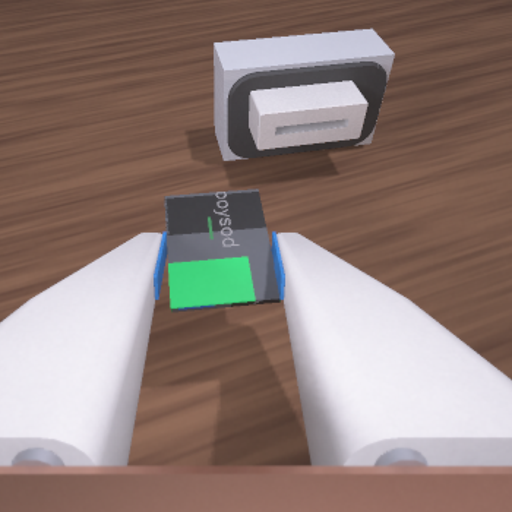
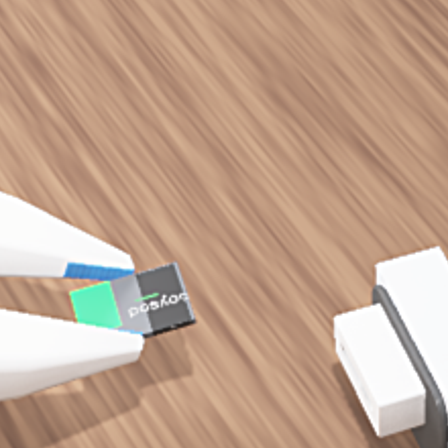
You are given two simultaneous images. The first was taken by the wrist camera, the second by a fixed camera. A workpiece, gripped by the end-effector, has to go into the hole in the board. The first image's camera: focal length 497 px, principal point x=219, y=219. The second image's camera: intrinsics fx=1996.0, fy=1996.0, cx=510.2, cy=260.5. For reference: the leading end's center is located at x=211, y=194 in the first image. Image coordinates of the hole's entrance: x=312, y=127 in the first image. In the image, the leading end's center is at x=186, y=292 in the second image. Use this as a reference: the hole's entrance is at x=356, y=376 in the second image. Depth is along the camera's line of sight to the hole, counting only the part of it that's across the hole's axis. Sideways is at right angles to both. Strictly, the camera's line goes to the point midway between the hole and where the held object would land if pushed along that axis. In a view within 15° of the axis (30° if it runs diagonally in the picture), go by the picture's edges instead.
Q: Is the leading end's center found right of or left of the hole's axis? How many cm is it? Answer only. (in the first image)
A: left, 3.40 cm
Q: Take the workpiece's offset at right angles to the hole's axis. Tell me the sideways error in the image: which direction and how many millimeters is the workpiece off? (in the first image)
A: Left, 34.0 mm
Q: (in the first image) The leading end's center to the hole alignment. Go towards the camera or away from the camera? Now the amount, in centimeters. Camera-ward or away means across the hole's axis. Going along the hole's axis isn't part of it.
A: away, 2.39 cm
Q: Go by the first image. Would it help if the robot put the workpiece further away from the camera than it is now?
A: Yes
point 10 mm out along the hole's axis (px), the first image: x=321, y=145
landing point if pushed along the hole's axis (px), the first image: x=191, y=113
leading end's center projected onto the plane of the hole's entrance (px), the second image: x=308, y=258
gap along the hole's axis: 3.73 cm
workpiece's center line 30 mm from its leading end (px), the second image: x=85, y=321
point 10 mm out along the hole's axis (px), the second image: x=323, y=386
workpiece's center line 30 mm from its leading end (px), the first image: x=225, y=297
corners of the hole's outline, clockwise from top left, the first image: x=275, y=127, x=349, y=118, x=347, y=127, x=275, y=135
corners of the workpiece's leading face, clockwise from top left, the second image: x=177, y=261, x=195, y=318, x=196, y=323, x=178, y=266
